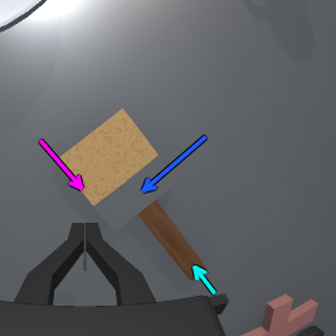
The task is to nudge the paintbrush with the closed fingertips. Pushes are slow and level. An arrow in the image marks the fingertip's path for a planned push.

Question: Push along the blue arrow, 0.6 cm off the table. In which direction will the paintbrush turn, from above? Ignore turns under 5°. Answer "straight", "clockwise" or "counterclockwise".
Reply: straight
